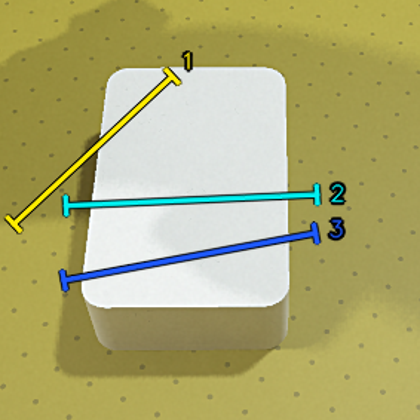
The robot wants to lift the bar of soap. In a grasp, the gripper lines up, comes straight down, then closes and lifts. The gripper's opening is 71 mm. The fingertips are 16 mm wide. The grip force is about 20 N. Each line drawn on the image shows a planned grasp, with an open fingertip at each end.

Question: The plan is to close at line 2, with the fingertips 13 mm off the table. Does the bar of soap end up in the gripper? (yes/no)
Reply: yes
